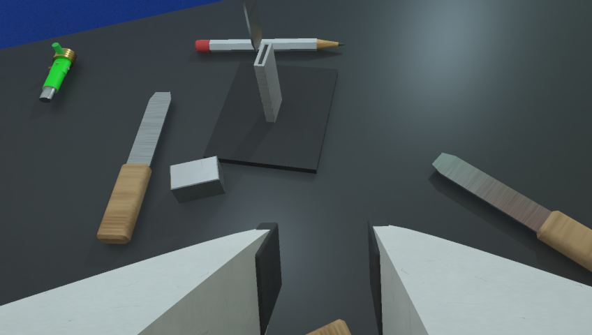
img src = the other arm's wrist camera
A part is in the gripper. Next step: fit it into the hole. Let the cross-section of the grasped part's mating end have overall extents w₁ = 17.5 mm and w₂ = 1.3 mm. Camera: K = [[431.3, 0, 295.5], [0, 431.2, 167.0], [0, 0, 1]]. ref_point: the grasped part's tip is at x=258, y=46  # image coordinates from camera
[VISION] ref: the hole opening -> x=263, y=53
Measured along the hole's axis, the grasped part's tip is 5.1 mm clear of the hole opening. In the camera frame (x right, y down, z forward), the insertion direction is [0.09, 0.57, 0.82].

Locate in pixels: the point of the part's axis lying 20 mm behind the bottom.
x=253, y=19
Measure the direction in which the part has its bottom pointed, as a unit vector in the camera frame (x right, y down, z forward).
[0.09, 0.57, 0.82]
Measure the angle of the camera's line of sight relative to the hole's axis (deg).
50
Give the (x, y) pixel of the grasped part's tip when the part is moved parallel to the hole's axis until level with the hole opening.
x=260, y=52
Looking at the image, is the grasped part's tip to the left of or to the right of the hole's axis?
Left
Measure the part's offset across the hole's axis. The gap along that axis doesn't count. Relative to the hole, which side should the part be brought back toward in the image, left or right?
Right
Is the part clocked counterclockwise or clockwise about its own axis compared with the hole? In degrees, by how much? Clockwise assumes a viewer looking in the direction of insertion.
1° clockwise
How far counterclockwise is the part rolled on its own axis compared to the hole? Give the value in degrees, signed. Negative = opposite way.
-1
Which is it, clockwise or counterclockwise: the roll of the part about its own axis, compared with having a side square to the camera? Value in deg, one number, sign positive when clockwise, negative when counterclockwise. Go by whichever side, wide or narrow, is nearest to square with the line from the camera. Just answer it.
23
